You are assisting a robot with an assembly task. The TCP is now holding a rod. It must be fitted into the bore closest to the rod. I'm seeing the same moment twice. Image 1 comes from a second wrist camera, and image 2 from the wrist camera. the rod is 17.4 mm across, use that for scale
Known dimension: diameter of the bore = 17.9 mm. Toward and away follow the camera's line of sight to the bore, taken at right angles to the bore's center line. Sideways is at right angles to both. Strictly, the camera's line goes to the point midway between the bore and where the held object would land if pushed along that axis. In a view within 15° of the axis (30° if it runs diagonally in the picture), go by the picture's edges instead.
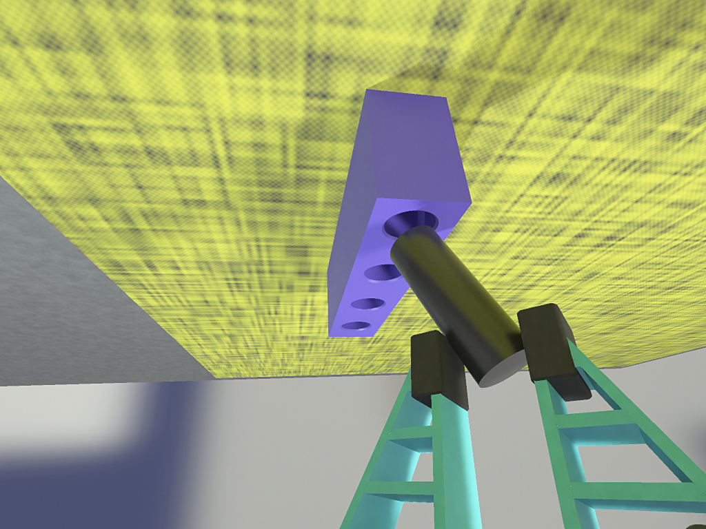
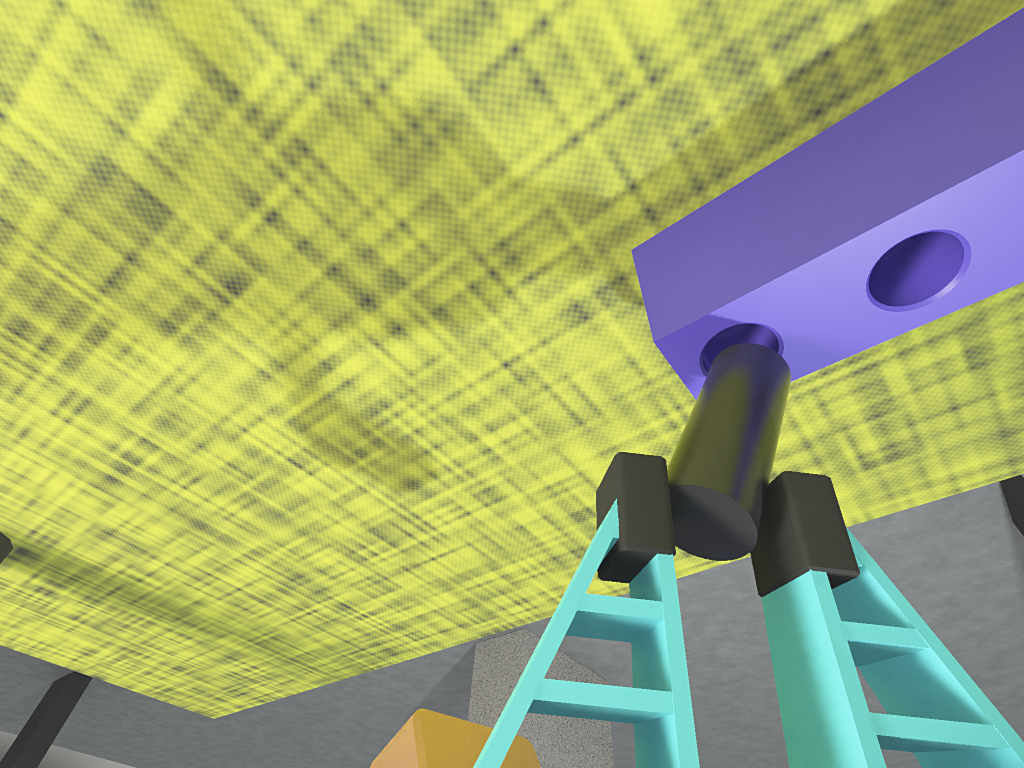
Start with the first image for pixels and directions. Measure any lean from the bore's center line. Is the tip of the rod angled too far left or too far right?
Too far left
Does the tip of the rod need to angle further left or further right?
Further right
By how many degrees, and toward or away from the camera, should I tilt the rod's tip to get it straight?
11 degrees, toward the camera.
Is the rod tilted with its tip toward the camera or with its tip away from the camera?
It's tilted 11° with its tip away from the camera.
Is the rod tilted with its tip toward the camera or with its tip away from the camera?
It's tilted 11° with its tip away from the camera.
